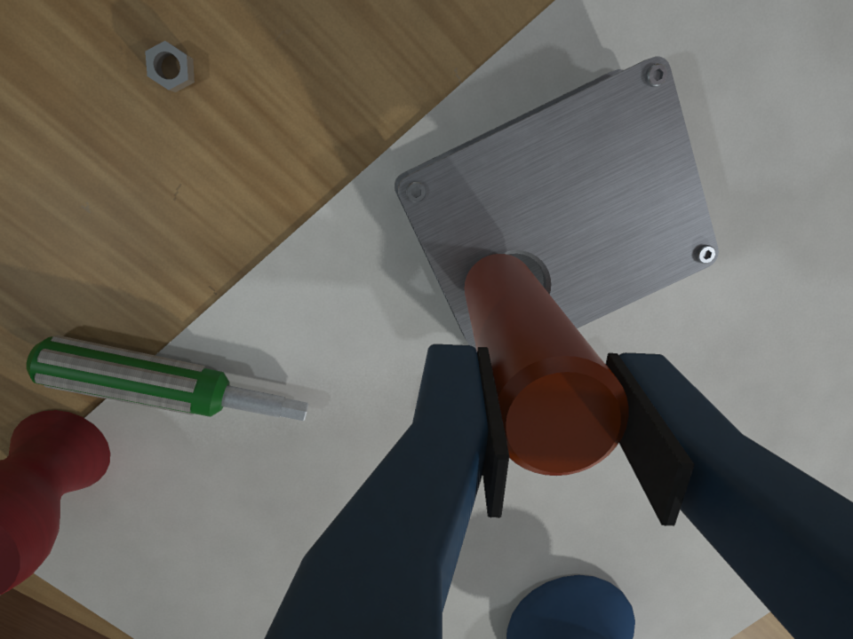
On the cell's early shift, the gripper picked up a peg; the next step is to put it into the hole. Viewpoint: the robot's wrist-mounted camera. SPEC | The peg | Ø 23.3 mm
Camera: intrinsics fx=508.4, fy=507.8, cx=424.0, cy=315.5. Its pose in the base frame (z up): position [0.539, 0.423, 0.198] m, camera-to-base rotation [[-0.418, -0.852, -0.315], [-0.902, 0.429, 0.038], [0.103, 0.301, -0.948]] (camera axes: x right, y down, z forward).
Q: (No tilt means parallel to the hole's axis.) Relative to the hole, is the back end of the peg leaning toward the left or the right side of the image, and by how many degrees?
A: Toward the left side, 7 degrees
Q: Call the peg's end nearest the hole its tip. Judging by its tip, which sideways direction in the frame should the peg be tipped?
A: Left
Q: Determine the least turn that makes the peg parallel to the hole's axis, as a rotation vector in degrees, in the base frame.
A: [6, -3, 0]
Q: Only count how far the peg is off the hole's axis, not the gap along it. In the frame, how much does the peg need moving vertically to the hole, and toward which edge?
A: 1.8 mm, toward the bottom edge
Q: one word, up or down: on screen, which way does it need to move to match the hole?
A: down
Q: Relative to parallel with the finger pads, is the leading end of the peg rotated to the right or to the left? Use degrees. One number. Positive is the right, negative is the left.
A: 0
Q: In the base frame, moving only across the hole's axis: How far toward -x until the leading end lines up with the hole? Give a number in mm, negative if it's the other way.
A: 4.3
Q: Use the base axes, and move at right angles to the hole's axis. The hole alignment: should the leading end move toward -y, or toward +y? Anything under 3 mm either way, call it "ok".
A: -y
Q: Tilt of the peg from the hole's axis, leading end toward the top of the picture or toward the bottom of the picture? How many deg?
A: 0°
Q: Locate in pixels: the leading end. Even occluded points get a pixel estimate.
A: [498, 286]
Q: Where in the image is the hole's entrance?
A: [513, 288]
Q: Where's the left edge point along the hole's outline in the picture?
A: [479, 289]
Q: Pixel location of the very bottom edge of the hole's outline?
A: [512, 320]
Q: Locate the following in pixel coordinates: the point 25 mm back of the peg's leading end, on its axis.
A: [508, 307]
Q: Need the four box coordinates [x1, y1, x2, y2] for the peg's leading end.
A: [469, 258, 526, 312]
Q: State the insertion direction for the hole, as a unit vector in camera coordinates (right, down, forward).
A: [-0.10, -0.30, 0.95]
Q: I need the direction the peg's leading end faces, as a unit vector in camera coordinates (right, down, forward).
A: [0.02, -0.31, 0.95]
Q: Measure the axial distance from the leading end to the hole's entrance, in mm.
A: 3.3
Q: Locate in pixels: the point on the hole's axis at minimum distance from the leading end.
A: [516, 290]
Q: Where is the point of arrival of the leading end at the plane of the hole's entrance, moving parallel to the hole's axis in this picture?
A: [495, 283]
